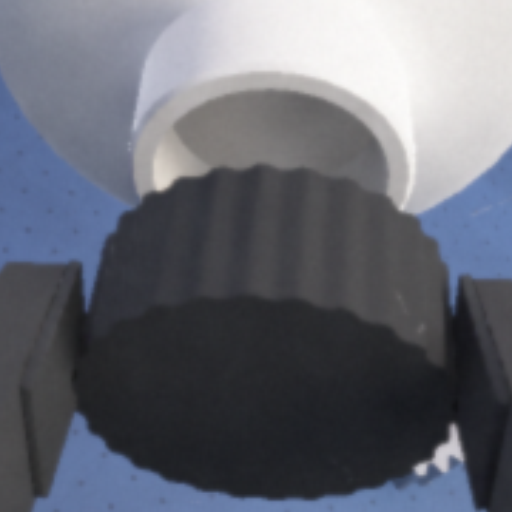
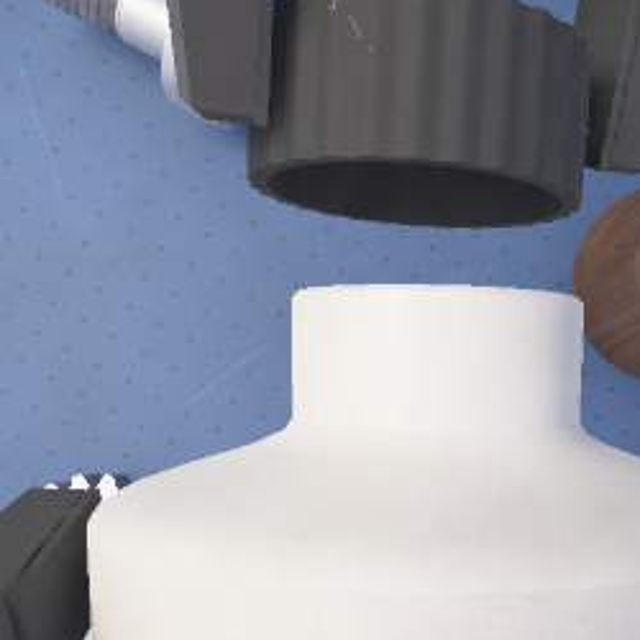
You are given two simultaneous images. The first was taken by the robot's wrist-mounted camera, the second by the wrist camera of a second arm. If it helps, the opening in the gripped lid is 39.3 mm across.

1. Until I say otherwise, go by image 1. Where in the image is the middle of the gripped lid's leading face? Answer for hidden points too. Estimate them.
(274, 290)

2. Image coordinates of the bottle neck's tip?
(271, 181)

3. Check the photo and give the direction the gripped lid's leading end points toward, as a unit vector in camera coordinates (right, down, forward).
[0.05, -0.76, 0.65]

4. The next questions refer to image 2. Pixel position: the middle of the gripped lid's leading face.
(416, 198)

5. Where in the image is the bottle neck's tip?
(438, 297)

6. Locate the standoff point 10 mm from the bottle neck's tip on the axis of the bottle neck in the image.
(439, 217)

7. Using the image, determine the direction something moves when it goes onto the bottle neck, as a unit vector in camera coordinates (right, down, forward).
[-0.02, 0.99, 0.15]

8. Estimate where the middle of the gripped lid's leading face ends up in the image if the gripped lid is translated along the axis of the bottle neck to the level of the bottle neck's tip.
(415, 299)

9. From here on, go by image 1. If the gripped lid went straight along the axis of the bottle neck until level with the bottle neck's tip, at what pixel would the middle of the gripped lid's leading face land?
(277, 213)

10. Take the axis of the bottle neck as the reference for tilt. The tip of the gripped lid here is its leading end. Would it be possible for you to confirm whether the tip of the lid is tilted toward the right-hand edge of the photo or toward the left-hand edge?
It is tilted toward the right-hand edge.

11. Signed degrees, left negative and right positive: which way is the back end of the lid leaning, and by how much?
-2°

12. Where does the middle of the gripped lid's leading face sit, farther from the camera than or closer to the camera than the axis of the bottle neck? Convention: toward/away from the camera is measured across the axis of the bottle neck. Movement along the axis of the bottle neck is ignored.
Farther

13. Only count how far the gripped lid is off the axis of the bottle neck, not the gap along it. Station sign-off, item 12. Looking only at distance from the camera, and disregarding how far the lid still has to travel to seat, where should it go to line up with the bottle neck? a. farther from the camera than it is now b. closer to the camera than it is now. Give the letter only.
b
